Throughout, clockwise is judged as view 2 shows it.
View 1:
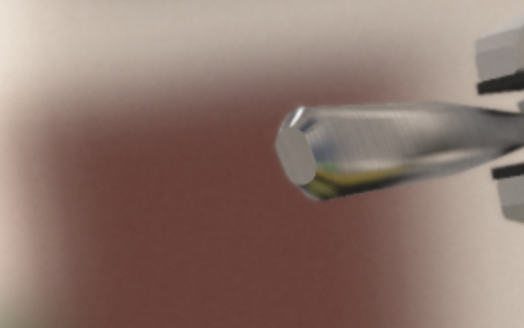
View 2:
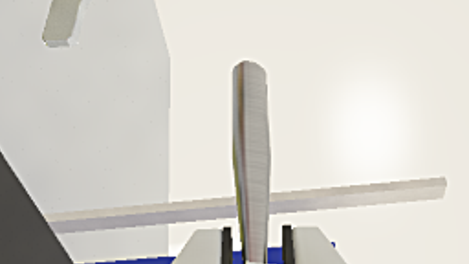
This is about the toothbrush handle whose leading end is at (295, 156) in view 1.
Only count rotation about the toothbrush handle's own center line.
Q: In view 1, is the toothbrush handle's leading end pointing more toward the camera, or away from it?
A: Toward

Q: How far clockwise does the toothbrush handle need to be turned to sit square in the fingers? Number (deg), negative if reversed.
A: -13
